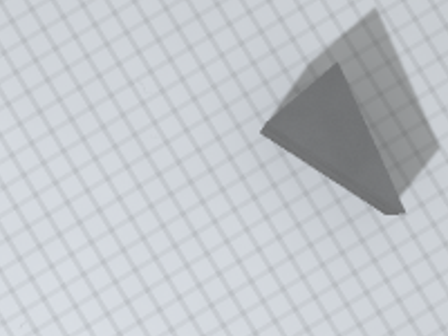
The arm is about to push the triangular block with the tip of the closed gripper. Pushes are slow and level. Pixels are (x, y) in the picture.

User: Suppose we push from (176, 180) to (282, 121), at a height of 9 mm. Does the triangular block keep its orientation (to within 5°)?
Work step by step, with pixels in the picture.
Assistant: In the picture, it goes mostly right.
The center of mass is at (329, 137). Projected to the push's height, it's at (325, 140).
The push's line passes above the center of mass.
Pushing right, above the center of mass, turns it clockwise.
Answer: No
